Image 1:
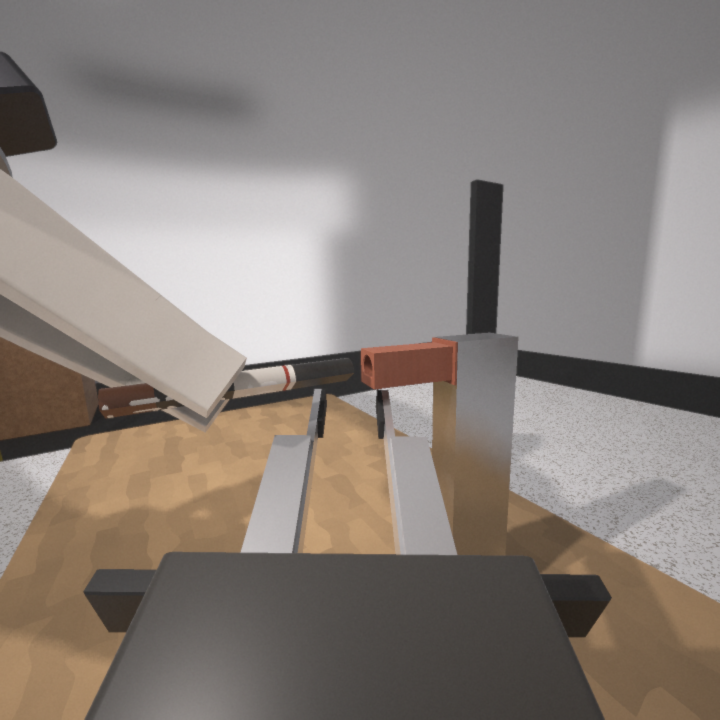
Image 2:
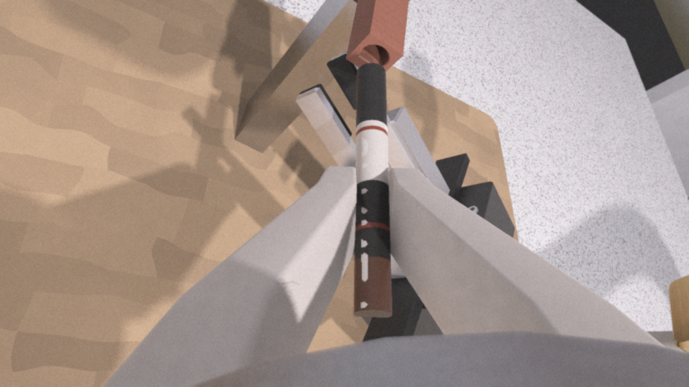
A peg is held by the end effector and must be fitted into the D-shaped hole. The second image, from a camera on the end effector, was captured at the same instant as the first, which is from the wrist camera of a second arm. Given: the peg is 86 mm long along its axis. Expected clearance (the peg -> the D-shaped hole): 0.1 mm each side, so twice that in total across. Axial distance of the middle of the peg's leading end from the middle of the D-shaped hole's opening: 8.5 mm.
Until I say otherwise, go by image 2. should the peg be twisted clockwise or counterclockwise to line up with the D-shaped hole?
clockwise
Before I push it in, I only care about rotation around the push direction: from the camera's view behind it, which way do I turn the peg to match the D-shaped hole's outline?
Clockwise
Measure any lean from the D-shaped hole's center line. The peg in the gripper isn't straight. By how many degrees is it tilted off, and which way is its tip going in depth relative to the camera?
4°, tip toward the camera
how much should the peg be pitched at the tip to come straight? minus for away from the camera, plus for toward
-4°
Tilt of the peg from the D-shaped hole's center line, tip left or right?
Left
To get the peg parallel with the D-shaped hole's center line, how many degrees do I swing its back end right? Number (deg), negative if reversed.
-7
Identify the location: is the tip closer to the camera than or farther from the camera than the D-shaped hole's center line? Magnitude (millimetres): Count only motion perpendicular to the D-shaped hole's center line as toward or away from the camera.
0.0 mm
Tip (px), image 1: (348, 370)
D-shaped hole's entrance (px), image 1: (367, 368)
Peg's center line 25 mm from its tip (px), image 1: (291, 378)
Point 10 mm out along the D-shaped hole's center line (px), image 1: (345, 370)
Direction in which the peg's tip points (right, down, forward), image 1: [0.89, -0.12, 0.45]
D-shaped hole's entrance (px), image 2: (374, 57)
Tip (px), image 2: (371, 73)
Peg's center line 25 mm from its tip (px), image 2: (371, 130)
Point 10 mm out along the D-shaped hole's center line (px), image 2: (371, 76)
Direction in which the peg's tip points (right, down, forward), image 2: [0.02, -0.88, 0.47]
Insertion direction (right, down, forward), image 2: [0.14, -0.83, 0.54]
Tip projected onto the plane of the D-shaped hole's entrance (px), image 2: (373, 57)
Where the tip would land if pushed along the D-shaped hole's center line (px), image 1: (367, 368)
